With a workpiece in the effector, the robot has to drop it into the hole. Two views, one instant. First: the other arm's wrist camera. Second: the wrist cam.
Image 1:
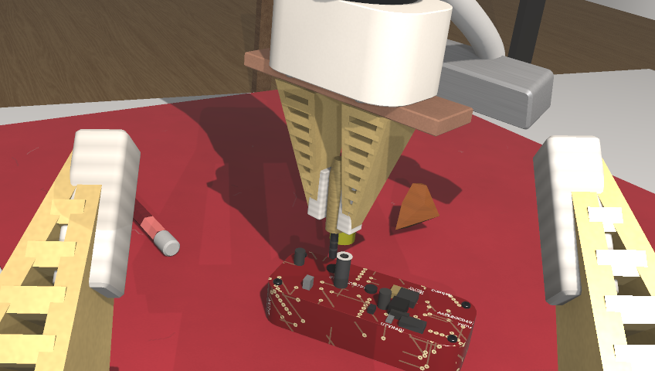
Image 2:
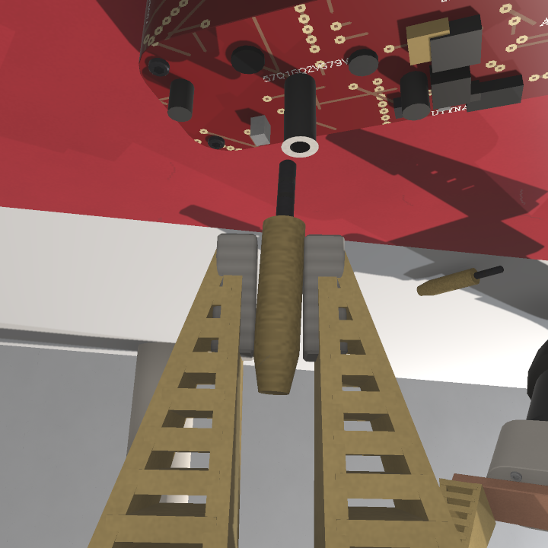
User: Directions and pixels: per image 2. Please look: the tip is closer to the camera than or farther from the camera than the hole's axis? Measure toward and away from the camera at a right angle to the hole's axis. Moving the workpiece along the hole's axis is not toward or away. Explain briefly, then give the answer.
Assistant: Image 2: tip at (288, 162), hole at (299, 147)
Image 1: tip at (332, 257), hole at (344, 256)
Let g be the gap along the axis, d the offset away from image 2's camera, and s the offset to the right in image 2
s ≈ -2.4 mm
In image 2 it looks 3.1 mm out along the axis: 0.83 g + 0.55 d + 0.01 s = 3.1
In image 1 it looks -1.4 mm out along the axis: 0.86 g - 0.43 d - 0.29 s = -1.4
Solving: g = 0.2 mm, d = 5.3 mm
Final answer: Farther
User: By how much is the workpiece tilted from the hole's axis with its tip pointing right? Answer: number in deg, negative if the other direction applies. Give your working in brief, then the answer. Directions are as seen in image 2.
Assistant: Tip at (288, 162)
30 mm back along its center line: (279, 303)
If it were straight, that would be at (286, 303)
The difference has a component of 7.4 px left
At about 5.41 px/mm, that's 7.4 / 5.41 = 1.4 mm
Its back end leans asin(1.4 / 30) = 3° that way, so its tip points right
Final answer: 3
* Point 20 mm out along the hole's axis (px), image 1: (349, 215)
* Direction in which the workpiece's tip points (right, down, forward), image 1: [-0.07, 0.91, 0.40]
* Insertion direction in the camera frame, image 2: [0.02, -0.94, 0.34]
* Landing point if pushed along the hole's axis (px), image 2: (288, 161)
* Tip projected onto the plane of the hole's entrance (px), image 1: (332, 258)
